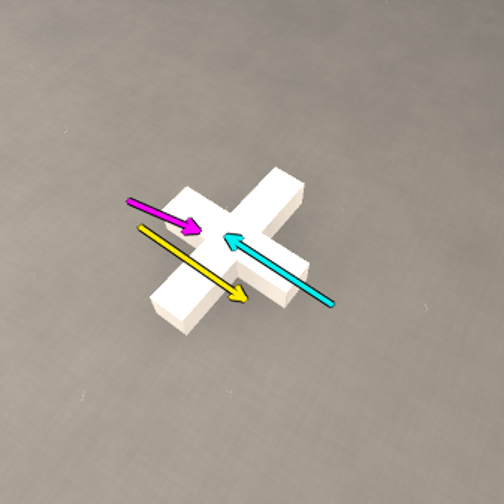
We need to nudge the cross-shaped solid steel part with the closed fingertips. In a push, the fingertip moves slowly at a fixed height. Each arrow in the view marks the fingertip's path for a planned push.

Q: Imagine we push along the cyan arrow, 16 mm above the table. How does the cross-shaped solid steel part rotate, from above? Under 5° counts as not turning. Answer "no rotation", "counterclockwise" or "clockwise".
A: no rotation

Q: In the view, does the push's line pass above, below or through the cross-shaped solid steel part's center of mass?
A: Through it

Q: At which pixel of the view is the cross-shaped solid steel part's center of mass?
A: (234, 245)

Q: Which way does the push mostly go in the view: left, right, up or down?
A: left

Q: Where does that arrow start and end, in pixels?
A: From (331, 304) to (227, 236)
